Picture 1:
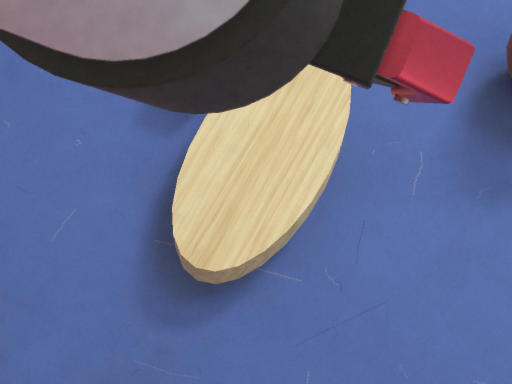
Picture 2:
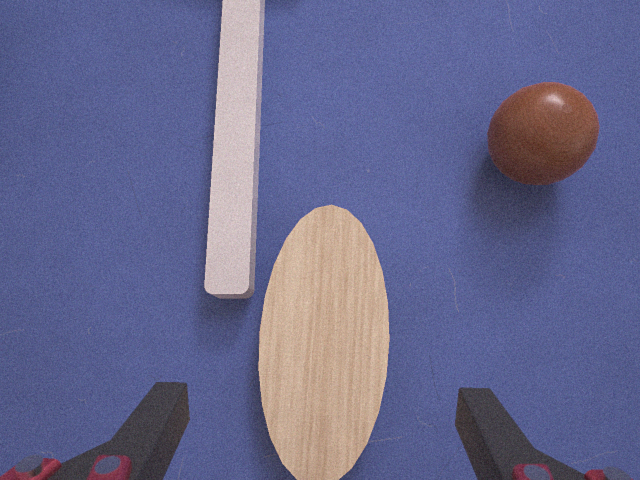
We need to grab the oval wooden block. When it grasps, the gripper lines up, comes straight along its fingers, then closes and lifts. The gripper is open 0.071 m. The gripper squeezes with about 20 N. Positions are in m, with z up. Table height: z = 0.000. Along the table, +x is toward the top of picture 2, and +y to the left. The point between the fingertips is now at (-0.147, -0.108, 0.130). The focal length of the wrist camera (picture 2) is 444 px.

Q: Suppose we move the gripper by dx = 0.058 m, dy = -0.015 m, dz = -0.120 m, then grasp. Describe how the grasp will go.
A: A finger hits the oval wooden block on the way in.

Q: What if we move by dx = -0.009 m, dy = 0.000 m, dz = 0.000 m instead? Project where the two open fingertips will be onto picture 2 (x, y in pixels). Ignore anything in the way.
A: (186, 436) and (459, 442)

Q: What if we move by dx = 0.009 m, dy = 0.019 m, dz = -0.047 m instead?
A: (175, 361) and (365, 365)

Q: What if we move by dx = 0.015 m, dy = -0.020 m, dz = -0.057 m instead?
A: (283, 347) and (462, 350)

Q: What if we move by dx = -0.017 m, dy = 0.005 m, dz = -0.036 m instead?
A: (202, 444) and (415, 449)
